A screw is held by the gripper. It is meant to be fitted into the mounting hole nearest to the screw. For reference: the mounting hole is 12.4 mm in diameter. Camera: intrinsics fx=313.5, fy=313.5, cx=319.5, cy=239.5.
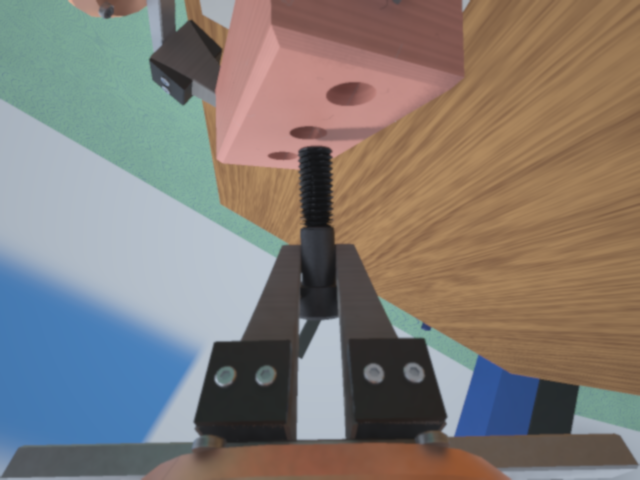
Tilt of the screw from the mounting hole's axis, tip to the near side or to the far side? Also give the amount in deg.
1° to the near side
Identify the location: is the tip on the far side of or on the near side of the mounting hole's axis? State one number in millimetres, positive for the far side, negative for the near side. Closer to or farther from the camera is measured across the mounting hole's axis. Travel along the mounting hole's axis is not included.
+2.6
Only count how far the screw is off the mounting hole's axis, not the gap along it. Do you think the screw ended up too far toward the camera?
No
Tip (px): (315, 150)
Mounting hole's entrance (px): (308, 133)
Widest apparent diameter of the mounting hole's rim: 38 px
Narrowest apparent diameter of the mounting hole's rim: 14 px
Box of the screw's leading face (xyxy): [297, 145, 332, 154]
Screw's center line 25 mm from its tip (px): (317, 224)
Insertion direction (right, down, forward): [-0.02, -1.00, 0.02]
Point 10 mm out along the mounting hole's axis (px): (309, 163)
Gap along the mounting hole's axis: 4.8 mm
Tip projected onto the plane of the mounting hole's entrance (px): (314, 135)
